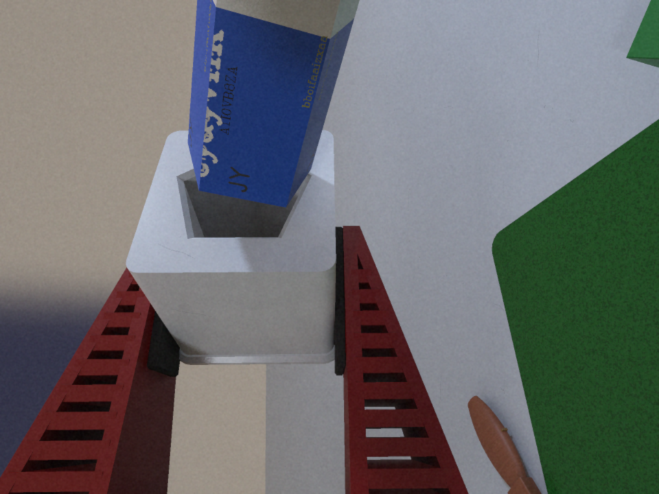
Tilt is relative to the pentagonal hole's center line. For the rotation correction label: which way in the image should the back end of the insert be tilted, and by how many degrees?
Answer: Left, 18°

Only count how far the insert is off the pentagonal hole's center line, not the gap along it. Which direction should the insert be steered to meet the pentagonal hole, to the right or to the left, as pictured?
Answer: It should be steered to the left.

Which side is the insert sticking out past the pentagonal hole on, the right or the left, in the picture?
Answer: right

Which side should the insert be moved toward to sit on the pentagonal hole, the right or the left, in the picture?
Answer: left

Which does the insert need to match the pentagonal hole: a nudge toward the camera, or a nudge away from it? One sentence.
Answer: It needs a nudge toward the camera.

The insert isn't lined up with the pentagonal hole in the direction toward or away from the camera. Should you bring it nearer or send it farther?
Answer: Nearer

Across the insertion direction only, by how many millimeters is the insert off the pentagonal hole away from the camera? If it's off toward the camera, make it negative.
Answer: +1.3 mm

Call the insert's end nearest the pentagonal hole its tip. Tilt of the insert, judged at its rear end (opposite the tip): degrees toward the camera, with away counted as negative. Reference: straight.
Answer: -7°

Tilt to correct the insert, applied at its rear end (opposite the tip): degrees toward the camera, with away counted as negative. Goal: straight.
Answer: 7°
